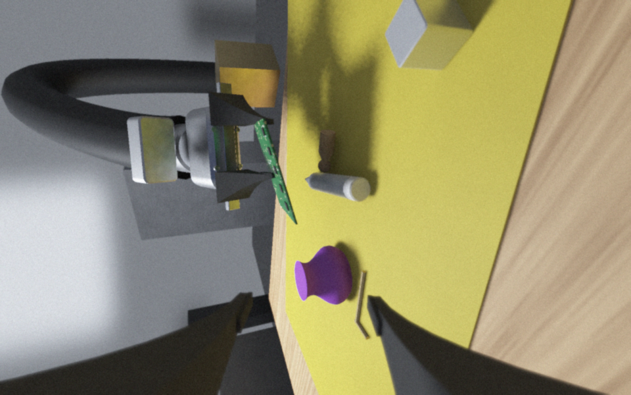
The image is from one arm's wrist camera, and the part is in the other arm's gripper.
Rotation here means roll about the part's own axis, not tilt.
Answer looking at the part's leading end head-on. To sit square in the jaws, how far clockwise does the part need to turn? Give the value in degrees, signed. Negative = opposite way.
15
